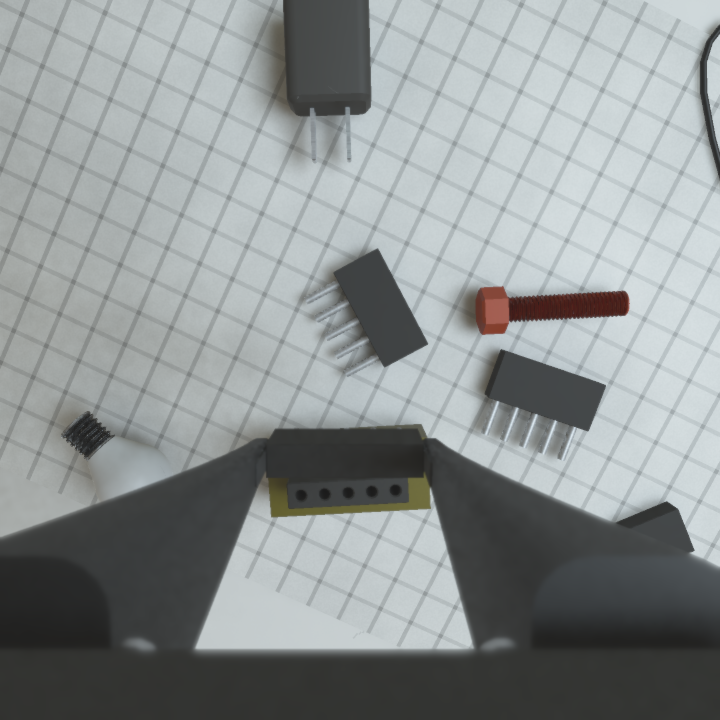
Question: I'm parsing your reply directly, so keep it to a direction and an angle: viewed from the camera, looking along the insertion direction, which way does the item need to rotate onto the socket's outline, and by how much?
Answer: counterclockwise 3°
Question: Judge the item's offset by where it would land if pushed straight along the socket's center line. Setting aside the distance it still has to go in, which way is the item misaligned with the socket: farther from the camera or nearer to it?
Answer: Nearer
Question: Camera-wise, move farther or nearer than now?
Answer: Farther
